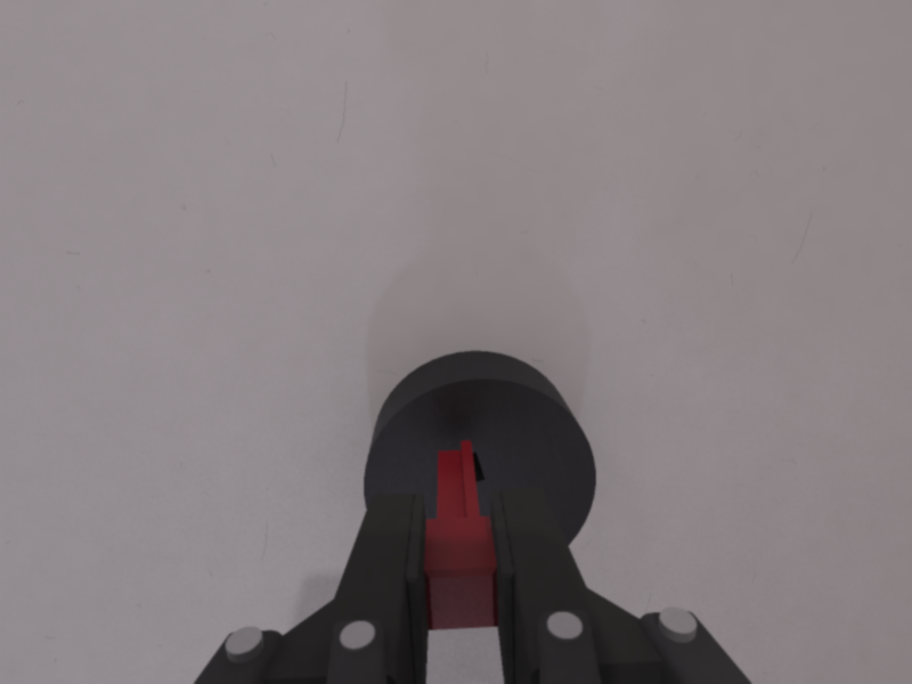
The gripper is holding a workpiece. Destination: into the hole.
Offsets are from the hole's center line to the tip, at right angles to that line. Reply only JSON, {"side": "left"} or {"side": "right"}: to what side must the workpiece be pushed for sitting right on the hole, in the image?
{"side": "right"}
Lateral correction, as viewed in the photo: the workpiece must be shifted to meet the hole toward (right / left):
Right
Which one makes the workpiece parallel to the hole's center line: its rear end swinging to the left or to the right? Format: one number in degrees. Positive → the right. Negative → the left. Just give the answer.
1
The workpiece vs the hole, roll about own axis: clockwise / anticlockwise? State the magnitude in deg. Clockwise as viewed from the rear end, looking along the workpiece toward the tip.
clockwise, 14°
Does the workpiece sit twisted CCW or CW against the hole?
It sits twisted 14° CW.
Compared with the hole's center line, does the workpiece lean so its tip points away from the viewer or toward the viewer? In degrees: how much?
away, 1°
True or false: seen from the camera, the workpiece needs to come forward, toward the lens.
False
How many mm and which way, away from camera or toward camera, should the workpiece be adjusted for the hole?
10.1 mm away from the camera.
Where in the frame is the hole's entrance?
(465, 470)
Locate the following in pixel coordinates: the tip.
(455, 456)
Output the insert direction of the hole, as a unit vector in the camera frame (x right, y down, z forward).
[-0.04, -0.28, 0.96]
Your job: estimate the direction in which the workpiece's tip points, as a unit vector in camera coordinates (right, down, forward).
[-0.02, -0.26, 0.97]
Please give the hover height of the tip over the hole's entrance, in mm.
9.0 mm
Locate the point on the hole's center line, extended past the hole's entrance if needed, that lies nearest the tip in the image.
(466, 486)
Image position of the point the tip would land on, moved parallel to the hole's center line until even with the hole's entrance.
(453, 442)
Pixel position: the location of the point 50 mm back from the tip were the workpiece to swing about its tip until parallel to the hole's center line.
(465, 577)
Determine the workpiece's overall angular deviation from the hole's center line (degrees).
2°
